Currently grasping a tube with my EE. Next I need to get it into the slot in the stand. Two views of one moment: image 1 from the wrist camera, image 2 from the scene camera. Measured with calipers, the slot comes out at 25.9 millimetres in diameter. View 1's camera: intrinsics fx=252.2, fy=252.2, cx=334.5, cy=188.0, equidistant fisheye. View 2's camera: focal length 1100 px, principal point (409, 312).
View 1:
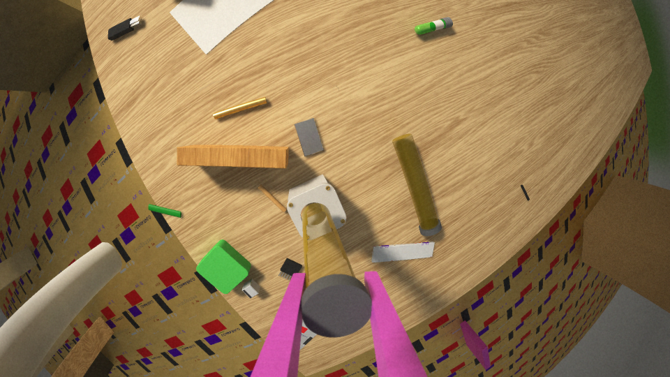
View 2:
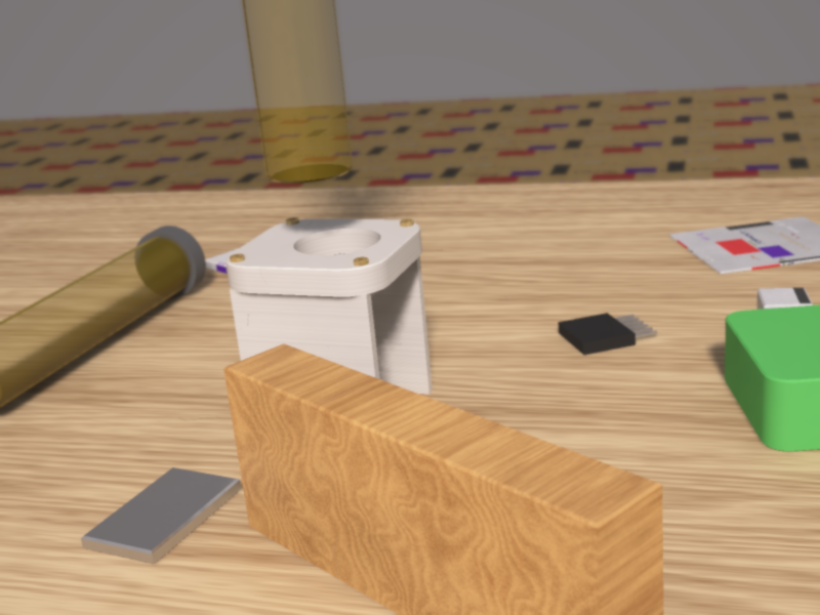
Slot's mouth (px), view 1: (314, 215)
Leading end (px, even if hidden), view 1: (316, 216)
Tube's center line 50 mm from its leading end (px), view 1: (321, 239)
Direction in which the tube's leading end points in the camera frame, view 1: [-0.14, -0.21, 0.97]
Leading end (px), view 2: (310, 173)
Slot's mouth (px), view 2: (337, 241)
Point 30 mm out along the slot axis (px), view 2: (325, 140)
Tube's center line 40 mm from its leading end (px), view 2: (292, 29)
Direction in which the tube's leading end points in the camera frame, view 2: [0.09, 0.93, 0.35]
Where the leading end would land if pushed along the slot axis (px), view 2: (319, 247)
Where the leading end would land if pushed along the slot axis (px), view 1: (314, 208)
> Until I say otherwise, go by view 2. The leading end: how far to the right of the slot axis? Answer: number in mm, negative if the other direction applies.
-5.4
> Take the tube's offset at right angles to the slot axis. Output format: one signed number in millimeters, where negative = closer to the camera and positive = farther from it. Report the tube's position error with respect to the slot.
-3.7
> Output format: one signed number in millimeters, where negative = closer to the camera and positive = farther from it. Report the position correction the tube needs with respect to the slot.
3.7
